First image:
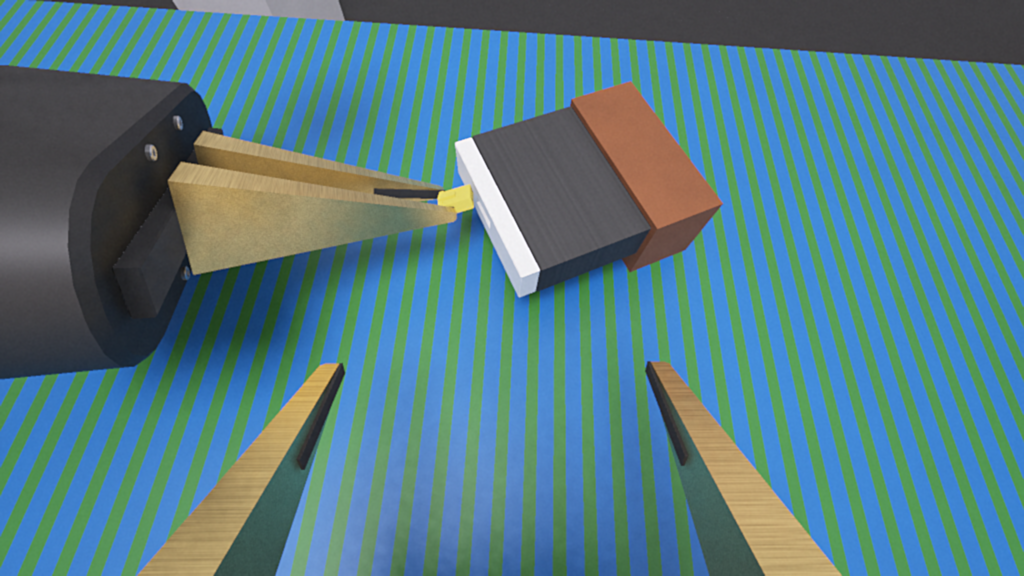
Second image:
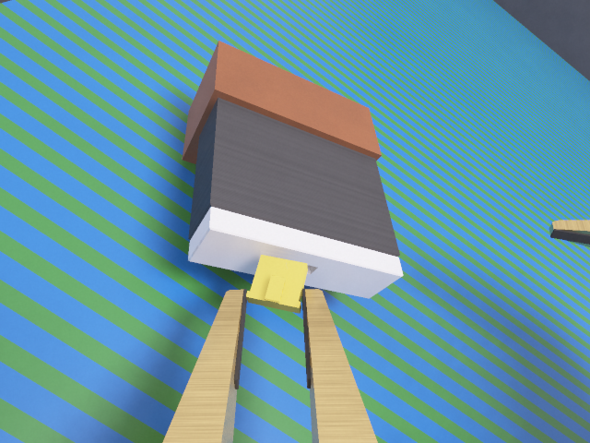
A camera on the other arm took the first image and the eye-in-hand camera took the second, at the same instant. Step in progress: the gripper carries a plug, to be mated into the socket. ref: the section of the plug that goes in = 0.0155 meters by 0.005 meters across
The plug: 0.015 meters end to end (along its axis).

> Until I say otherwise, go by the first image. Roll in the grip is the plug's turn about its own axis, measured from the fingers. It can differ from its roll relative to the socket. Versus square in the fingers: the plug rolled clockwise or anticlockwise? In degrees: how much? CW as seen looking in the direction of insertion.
5 deg anticlockwise
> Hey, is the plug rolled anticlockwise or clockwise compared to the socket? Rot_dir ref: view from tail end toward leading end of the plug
Anticlockwise
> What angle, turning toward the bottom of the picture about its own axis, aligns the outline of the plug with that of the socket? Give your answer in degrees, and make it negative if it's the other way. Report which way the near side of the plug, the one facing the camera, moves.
+32
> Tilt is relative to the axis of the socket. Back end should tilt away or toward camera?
toward
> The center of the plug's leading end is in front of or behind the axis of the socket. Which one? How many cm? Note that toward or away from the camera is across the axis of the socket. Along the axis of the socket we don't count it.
0.05 cm in front
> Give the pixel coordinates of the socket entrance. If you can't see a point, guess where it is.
[483, 212]
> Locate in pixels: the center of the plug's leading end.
[472, 195]
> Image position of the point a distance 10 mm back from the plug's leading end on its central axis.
[451, 201]
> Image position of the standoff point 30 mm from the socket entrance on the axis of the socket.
[420, 233]
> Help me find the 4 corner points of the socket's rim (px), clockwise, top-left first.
[476, 195], [489, 222], [489, 228], [477, 202]
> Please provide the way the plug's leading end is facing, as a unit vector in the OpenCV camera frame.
[0.96, -0.27, -0.10]
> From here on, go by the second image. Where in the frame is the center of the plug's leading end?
[284, 261]
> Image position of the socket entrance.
[294, 266]
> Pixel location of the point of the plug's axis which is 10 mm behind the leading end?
[277, 289]
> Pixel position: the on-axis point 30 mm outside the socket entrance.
[301, 352]
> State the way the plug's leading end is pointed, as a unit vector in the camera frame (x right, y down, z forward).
[0.23, -0.84, 0.49]
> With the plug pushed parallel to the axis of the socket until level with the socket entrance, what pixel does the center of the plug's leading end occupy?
[284, 255]
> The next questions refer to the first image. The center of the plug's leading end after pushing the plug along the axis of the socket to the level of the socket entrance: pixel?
[477, 193]
